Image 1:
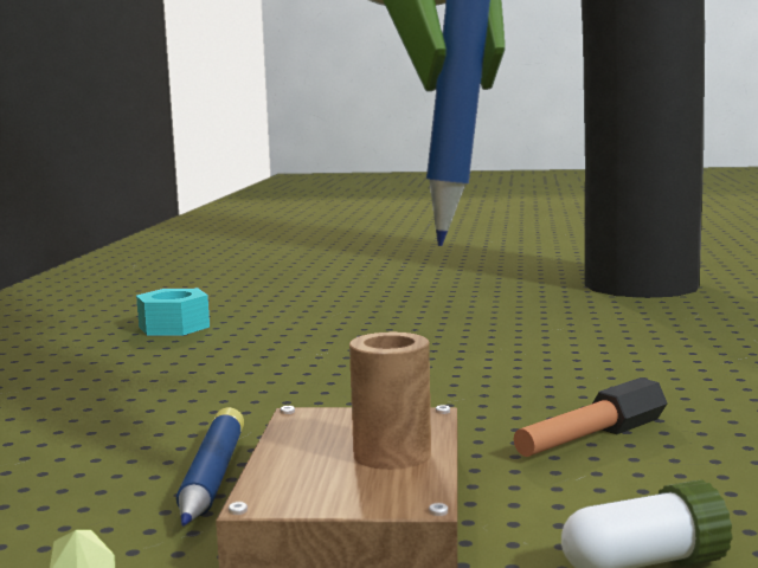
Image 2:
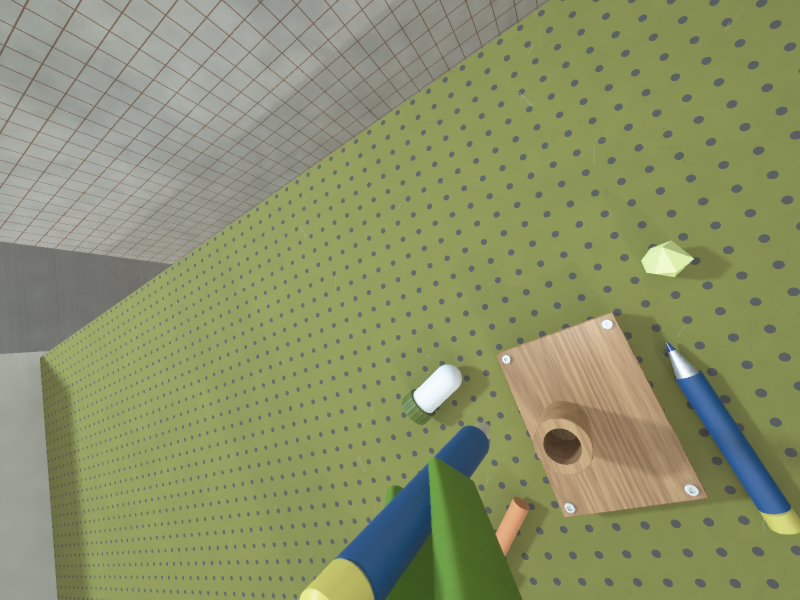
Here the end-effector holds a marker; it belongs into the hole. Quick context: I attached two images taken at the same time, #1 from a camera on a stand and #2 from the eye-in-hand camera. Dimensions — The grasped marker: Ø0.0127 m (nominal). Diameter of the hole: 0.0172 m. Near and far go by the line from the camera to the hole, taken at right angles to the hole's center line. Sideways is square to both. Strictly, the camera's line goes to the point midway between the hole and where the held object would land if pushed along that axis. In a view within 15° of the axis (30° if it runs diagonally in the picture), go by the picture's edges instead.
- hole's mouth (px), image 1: (389, 341)
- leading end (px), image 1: (440, 245)
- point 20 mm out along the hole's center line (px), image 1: (387, 283)
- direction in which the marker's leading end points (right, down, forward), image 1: [-0.10, 0.98, 0.14]
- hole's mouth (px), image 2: (562, 446)
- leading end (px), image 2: (489, 422)
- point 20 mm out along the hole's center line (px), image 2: (560, 461)
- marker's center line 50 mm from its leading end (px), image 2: (437, 484)
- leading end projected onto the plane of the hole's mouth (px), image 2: (505, 403)
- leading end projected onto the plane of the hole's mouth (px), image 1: (441, 364)
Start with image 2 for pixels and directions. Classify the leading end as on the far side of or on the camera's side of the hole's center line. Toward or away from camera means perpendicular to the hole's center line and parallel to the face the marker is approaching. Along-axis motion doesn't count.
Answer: camera's side
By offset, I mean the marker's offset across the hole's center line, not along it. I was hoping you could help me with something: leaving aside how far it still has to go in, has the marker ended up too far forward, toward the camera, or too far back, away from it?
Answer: forward
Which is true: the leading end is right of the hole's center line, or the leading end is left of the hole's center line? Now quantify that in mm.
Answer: left, 31.4 mm
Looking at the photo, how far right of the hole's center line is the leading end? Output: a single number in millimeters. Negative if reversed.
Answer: -31.4
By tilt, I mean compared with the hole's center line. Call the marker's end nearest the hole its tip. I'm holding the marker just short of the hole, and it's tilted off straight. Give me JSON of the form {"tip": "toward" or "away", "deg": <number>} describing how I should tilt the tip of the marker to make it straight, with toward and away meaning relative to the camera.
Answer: {"tip": "away", "deg": 8.4}
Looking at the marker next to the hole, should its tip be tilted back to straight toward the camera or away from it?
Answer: Its tip should be tilted back away from the camera.
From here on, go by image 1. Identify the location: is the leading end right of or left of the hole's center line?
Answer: right
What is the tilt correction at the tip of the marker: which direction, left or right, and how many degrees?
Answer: Right, 7.5°
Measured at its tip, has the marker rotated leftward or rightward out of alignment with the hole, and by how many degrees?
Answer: Leftward, 7.5°
